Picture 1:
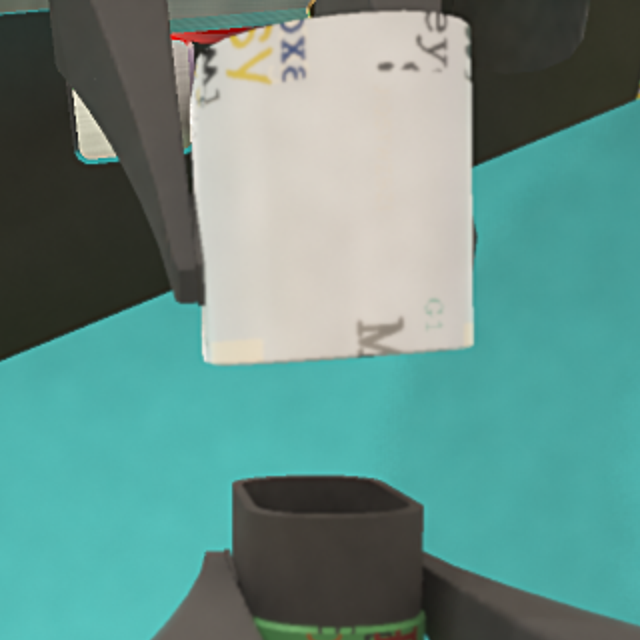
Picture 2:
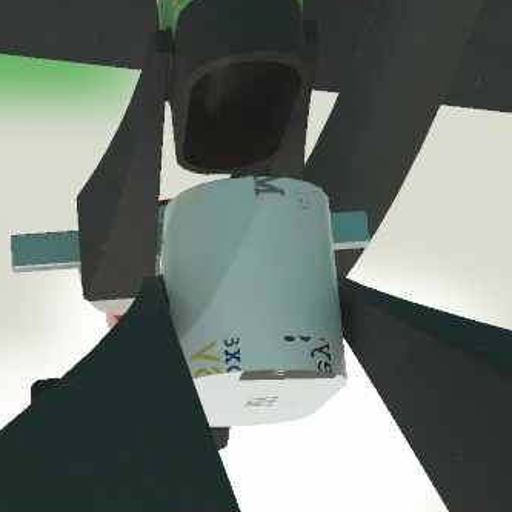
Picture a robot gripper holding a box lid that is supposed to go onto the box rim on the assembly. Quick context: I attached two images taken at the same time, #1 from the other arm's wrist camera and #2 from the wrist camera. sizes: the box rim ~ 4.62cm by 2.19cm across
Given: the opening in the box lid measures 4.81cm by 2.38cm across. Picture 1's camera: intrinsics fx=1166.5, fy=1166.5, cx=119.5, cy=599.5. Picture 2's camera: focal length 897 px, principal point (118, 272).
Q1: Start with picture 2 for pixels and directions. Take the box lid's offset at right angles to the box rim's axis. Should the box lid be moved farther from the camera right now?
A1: No
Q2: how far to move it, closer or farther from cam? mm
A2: closer, 10 mm
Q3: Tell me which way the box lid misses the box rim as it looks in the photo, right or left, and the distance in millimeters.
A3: Left, 3 millimeters
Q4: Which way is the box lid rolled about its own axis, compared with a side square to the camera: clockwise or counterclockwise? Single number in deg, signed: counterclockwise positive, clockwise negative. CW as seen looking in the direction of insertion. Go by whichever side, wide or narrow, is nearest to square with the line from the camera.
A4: -8
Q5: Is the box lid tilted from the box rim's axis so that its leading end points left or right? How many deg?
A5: right, 3°
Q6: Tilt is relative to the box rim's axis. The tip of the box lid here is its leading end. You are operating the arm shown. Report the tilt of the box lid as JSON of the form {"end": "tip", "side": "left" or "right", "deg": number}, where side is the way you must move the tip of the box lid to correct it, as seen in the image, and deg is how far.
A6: {"end": "tip", "side": "left", "deg": 3}
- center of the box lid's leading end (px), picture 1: (323, 355)
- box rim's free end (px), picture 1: (319, 493)
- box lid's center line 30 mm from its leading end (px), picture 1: (314, 96)
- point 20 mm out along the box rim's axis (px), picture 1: (321, 342)
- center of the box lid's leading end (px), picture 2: (237, 234)
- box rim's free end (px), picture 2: (238, 121)
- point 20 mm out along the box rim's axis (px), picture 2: (250, 220)
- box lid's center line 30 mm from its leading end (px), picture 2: (248, 390)
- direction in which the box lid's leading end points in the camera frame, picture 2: [-0.02, -0.95, 0.32]
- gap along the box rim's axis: 18 mm
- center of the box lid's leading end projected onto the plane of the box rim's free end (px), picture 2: (226, 147)
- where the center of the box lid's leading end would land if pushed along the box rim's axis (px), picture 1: (322, 503)
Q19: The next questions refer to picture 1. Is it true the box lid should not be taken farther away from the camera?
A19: No
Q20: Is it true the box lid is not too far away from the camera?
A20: Yes
